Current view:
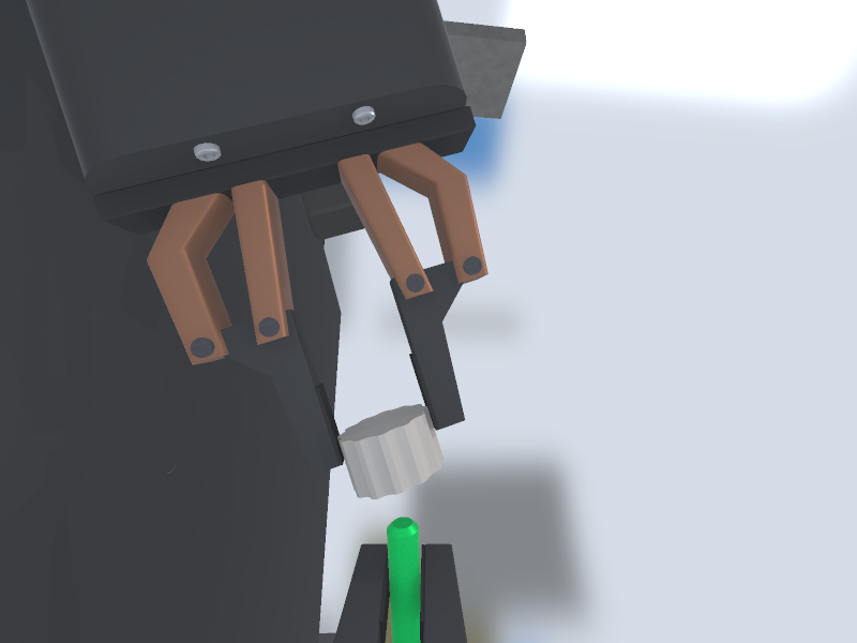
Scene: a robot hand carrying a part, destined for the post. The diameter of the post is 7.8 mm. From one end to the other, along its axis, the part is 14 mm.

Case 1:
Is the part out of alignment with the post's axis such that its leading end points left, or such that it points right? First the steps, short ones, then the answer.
Leading end at (399, 473)
10 mm back along its center line: (387, 436)
If it were straight, that would be at (397, 435)
The difference has a component of 10.2 px left
At about 3.96 px/mm, that's 10.2 / 3.96 = 2.6 mm
Its tail end leans asin(2.6 / 10) = 15° that way, so its leading end points right
Answer: Right

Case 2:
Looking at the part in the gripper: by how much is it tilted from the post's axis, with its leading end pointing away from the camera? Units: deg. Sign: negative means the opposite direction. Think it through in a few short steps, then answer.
If it were straight, the part would be seen about 65° from end-on
It's seen about 70° from end-on
Its tail end leans 70 - 65 = 5° away from the camera, so its leading end points toward the camera
Answer: -5

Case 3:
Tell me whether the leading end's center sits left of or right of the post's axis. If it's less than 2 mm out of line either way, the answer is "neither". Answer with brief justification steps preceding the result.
Leading end at (399, 473), post at (402, 522)
Gap along the axis ≈ 10.0 mm
Pushed straight on, it lands at (401, 511)
Its miss has a component of 0.7 px left
Scale that way ≈ 4.01 px/mm
Offset = 0.7 / 4.01 = 0.2 mm
Answer: neither

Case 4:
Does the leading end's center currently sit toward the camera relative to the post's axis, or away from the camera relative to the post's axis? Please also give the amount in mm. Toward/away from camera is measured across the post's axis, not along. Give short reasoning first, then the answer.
Leading end at (399, 473), post at (402, 522)
Gap along the axis ≈ 10.0 mm
Pushed straight on, it lands at (401, 511)
Its miss has a component of 11.1 px away from the camera
Scale that way ≈ 2.22 px/mm
Offset = 11.1 / 2.22 = 5.0 mm
Answer: 5.0 mm away

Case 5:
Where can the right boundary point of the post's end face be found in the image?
(412, 521)

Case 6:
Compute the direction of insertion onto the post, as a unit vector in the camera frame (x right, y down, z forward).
[0.04, 1.00, 0.07]

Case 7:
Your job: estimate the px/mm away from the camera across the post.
2.3

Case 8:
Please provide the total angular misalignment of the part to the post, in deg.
15
